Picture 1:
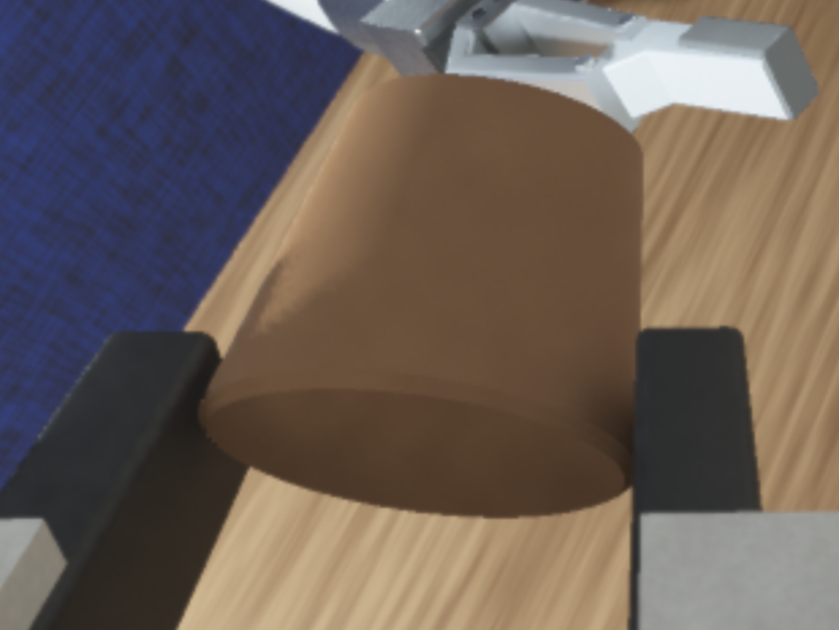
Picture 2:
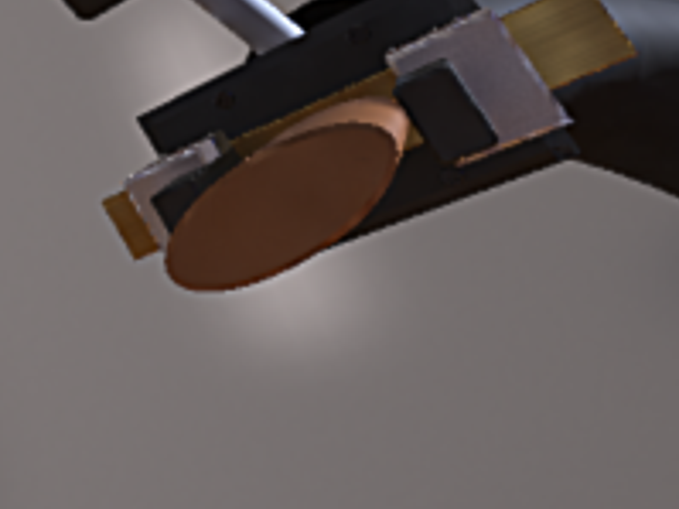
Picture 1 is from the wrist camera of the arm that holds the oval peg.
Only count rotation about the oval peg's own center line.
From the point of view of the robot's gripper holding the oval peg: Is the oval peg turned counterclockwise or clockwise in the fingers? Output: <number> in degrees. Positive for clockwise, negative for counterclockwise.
12
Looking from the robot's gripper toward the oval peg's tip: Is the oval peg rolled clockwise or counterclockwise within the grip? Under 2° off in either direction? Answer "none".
clockwise
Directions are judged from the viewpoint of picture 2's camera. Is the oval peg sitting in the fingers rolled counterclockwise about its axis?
yes
